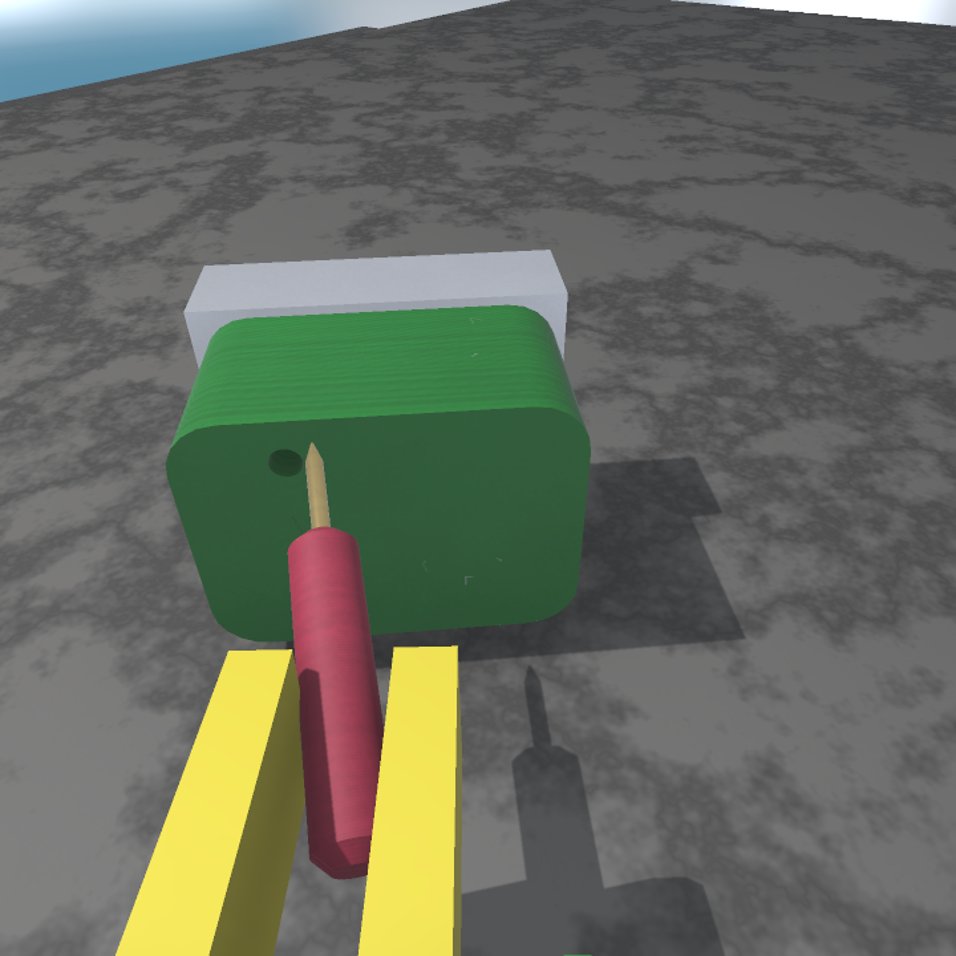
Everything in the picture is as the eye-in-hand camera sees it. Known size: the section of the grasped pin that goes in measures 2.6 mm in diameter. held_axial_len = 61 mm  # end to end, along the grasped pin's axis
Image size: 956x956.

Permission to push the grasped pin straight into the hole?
No. Tilt the grasped pin's rear end 9.9° to the left and 10.1° toward the viewer, pivoting on its tip. Shift the grasped pin 3.5 mm to the left and 6.2 mm away from the viewer. Then guide it straight in.
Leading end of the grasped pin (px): (312, 443)
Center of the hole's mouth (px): (285, 463)
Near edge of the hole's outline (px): (287, 449)
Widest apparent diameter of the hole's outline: 35 px
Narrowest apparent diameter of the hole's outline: 27 px
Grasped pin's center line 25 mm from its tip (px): (326, 581)
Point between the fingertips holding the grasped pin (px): (352, 699)
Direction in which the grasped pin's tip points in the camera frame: [-0.21, -0.76, 0.61]
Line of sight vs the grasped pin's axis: 47.4°
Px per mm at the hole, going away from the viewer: 5.0
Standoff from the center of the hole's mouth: 2.1 mm
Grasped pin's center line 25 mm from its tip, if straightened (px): (297, 558)
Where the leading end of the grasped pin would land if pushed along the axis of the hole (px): (313, 435)
